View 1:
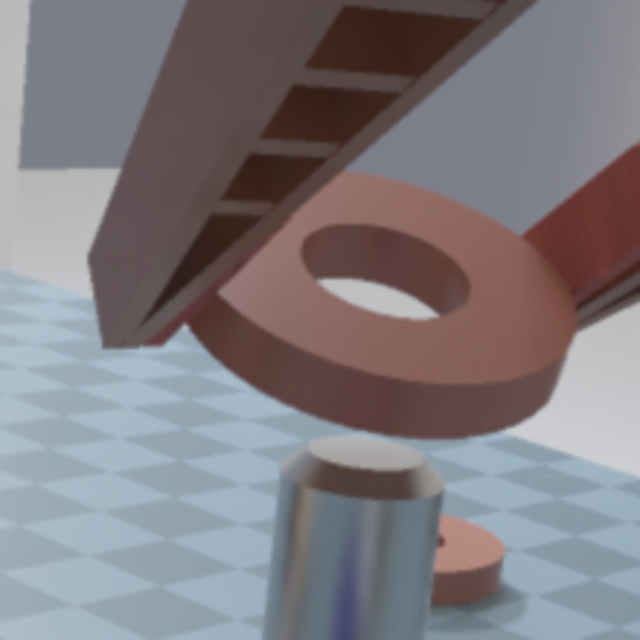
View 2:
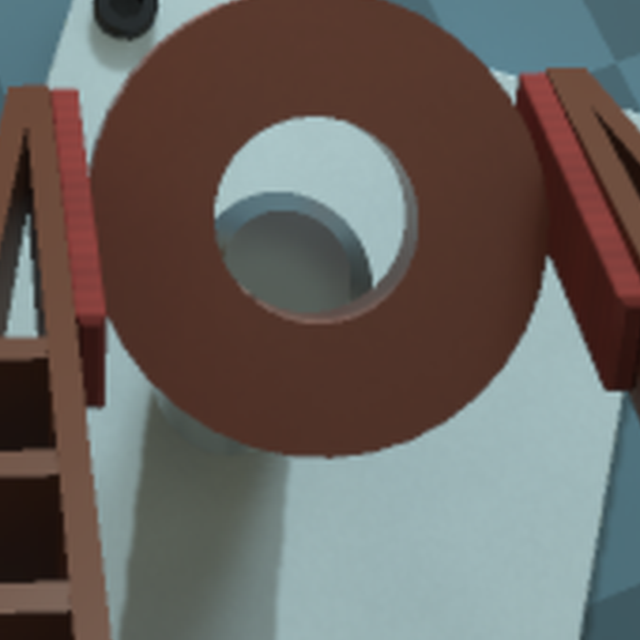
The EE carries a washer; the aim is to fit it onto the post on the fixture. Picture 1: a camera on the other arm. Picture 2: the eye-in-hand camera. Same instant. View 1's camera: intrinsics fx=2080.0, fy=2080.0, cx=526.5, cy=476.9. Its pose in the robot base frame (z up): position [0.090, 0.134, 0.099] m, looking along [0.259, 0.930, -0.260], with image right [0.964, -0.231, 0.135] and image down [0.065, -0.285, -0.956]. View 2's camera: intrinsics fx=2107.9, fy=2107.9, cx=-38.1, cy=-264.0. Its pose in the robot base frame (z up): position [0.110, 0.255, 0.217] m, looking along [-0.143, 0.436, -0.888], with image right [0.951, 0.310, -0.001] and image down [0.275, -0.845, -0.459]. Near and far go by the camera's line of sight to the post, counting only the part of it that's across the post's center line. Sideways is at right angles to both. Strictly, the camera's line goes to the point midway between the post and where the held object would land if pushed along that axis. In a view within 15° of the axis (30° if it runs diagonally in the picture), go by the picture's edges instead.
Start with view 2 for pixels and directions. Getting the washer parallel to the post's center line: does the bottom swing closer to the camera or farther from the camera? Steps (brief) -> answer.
Bottom at [306, 211]
10 mm back along its center line: [325, 226]
If it were straight, that would be at [327, 174]
The difference has a component of 43.4 px closer to the camera
At about 14.0 px/mm, that's 43.4 / 14.0 = 3.1 mm
Its rear end leans asin(3.1 / 10) = 18° that way, so its bottom points farther from the camera
So: Closer

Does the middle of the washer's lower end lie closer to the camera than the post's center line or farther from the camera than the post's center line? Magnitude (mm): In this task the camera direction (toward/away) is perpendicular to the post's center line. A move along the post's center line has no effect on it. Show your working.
View 2: bottom at [306, 211], post at [287, 273]
View 1: bottom at [370, 325], post at [365, 452]
Let g be the gap along the axis, d the offset away from view 2's camera, and s the offset to the right in view 2
s ≈ -1.0 mm
In view 2 it looks 4.5 mm out along the axis: 0.27 g + 0.96 d + 0.01 s = 4.5
In view 1 it looks 10.4 mm out along the axis: 0.97 g + 0.26 d - 0.02 s = 10.4
Solving: g = 10.2 mm, d = 1.8 mm
So: Farther, 1.8 mm
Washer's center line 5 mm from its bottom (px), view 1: [384, 274]
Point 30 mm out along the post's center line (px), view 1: [409, 89]
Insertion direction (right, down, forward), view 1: [-0.13, 0.96, 0.26]
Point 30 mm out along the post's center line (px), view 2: [350, 164]
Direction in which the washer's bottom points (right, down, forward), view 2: [0.03, 0.12, 0.99]
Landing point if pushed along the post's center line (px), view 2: [287, 246]
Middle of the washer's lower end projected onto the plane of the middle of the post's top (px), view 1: [356, 445]
